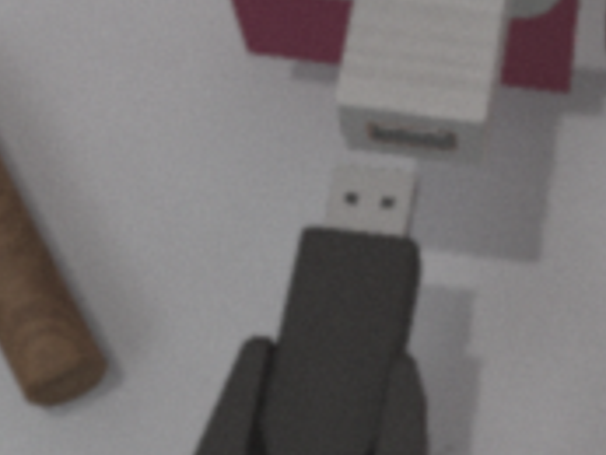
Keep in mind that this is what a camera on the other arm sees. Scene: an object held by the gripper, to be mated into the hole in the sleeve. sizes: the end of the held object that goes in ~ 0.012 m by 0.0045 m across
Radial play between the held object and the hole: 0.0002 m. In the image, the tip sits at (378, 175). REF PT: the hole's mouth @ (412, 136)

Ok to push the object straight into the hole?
Not yet. Tilt the object's rear end 5° further from the camera, pivoting on its tip. Move the object 3.9 mm to the right and 1.2 mm nearer to the camera. Then guide it straight in.

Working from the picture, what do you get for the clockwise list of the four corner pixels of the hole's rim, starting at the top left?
(369, 123), (453, 133), (454, 149), (372, 139)

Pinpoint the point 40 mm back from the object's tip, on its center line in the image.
(326, 426)

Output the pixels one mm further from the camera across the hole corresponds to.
3.2

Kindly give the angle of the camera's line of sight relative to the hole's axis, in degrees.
63°

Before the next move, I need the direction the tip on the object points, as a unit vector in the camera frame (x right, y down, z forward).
[0.15, -0.93, 0.34]

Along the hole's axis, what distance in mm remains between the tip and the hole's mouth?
6.6 mm

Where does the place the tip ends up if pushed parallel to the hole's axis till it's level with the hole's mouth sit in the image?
(385, 135)
